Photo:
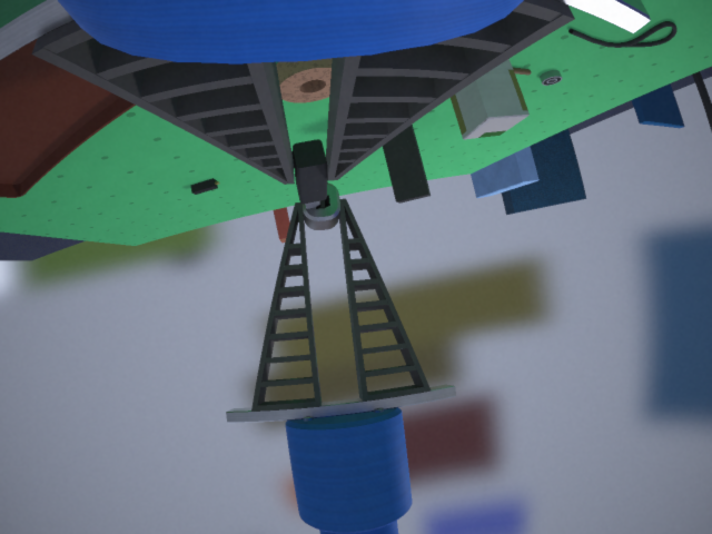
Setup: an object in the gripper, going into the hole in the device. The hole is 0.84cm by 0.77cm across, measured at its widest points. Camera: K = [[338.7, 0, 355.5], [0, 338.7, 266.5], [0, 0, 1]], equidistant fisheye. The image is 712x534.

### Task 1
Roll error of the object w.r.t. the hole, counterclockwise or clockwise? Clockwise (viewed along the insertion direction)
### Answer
counterclockwise

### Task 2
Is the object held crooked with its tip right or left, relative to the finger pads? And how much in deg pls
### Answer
left, 1°

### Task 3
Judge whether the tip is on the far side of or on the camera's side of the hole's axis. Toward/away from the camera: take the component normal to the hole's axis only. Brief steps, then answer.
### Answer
Tip at x=311, y=200, hole at x=322, y=201
Gap along the axis ≈ 4.4 mm
Pushed straight in, it lands at x=312, y=204
Its miss has a component of 2.6 px towards the camera
Scale that way ≈ 1.74 px/mm
Offset = 2.6 / 1.74 = 1.5 mm
=> camera's side

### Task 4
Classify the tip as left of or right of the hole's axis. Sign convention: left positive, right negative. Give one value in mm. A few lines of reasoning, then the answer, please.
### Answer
Tip at x=311, y=200, hole at x=322, y=201
Gap along the axis ≈ 4.4 mm
Pushed straight in, it lands at x=312, y=204
Its miss has a component of 10.5 px left
Scale that way ≈ 1.91 px/mm
Offset = 10.5 / 1.91 = 5.5 mm
=> 5.5
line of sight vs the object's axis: 25°
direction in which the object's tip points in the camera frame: [-0.10, 0.24, 0.97]
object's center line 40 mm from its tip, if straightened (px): x=309, y=162
